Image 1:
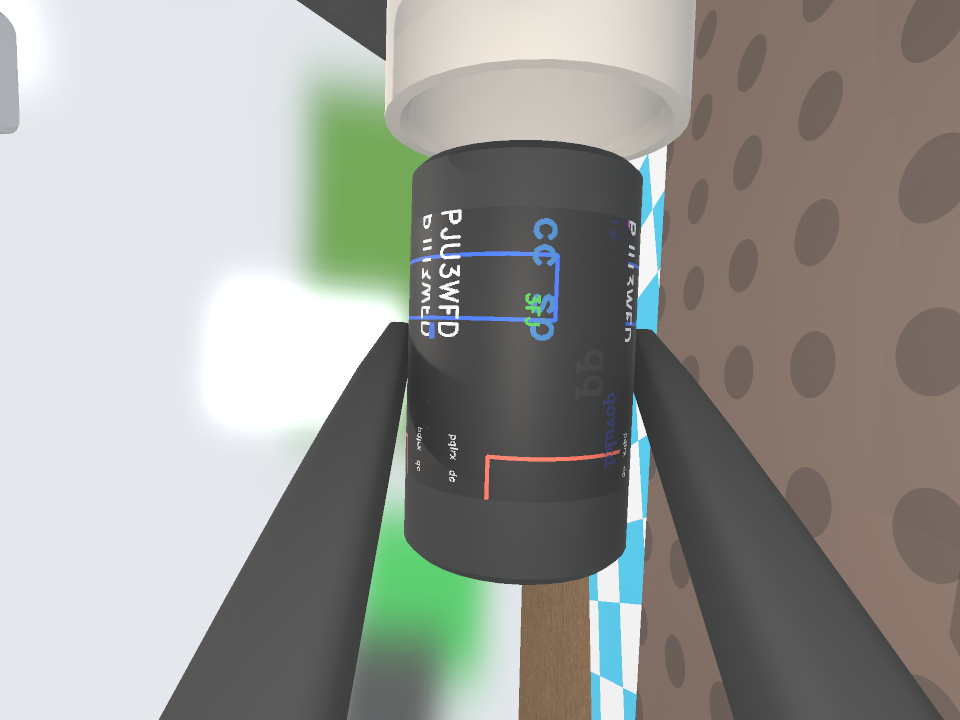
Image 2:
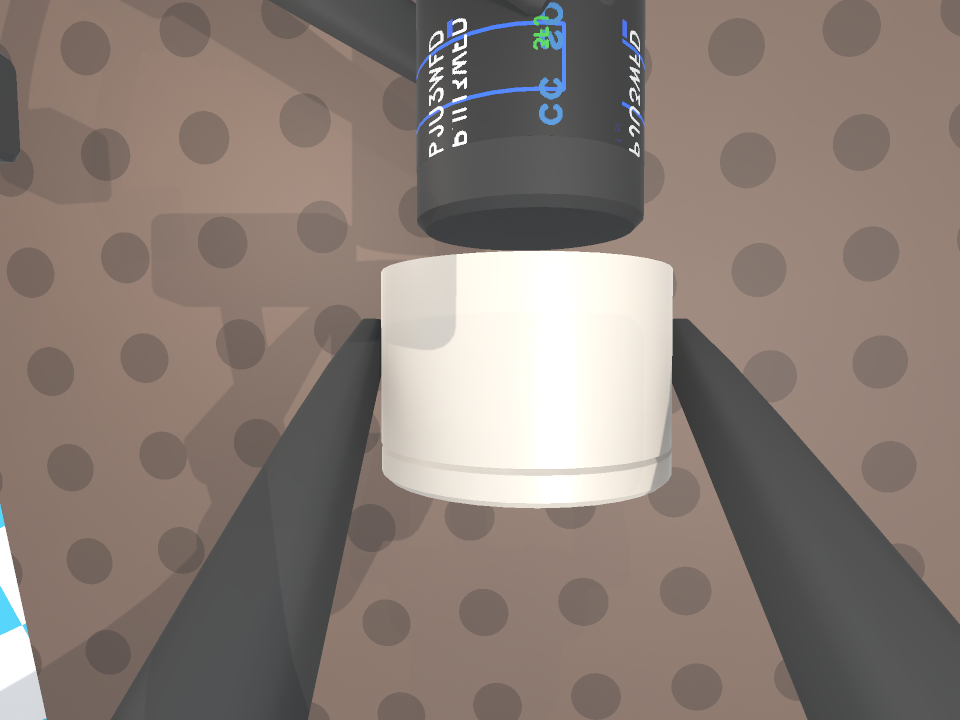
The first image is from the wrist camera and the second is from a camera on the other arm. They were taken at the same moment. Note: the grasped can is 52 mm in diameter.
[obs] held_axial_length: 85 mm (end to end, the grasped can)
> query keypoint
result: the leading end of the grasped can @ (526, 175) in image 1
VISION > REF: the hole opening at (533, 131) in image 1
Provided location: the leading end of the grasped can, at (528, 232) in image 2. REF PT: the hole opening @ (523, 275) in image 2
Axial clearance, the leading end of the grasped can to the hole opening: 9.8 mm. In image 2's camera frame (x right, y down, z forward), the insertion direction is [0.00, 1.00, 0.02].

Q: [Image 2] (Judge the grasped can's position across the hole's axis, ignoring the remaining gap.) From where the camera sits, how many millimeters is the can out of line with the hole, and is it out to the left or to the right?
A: 1 mm, to the right

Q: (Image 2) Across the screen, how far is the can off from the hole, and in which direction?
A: 1 mm to the right

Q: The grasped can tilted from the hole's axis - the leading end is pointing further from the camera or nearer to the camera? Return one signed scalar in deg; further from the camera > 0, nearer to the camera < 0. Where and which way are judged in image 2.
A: 0

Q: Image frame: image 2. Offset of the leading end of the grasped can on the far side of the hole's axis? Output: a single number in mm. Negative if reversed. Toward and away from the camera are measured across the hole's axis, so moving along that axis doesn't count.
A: -1

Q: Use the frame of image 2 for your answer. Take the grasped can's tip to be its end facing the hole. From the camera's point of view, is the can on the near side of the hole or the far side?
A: The near side.

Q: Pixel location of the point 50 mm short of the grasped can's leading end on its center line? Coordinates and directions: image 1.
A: (518, 391)

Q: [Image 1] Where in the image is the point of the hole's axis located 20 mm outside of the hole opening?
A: (530, 219)

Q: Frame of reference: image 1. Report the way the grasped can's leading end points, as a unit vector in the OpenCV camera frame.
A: [0.03, -1.00, -0.06]

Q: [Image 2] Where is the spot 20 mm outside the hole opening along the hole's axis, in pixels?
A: (524, 190)

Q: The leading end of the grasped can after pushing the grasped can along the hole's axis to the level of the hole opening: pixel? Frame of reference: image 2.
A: (528, 274)

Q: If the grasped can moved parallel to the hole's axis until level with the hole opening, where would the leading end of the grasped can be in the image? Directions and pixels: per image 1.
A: (527, 132)

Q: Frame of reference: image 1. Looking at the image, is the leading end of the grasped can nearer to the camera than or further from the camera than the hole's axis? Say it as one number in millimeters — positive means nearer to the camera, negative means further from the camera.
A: -1

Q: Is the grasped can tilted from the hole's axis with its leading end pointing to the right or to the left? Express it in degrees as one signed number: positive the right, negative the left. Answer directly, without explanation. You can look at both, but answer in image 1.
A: 0
